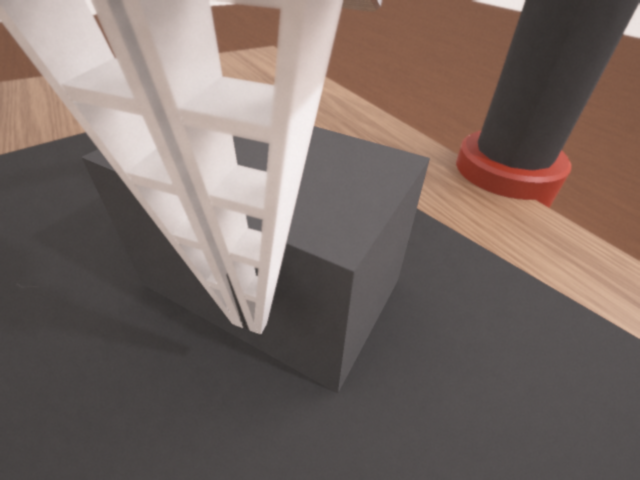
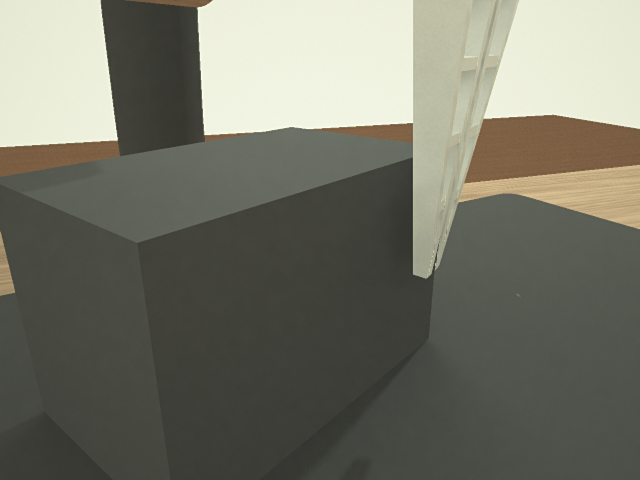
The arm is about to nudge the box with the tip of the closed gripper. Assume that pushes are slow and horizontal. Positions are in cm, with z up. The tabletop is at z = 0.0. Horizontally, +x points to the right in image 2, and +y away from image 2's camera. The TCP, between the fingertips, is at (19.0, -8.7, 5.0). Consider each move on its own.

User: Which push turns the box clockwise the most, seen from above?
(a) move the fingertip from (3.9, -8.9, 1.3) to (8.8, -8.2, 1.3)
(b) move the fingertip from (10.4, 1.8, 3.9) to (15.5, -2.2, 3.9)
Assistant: (b)

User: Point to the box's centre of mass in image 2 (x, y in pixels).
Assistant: (252, 274)
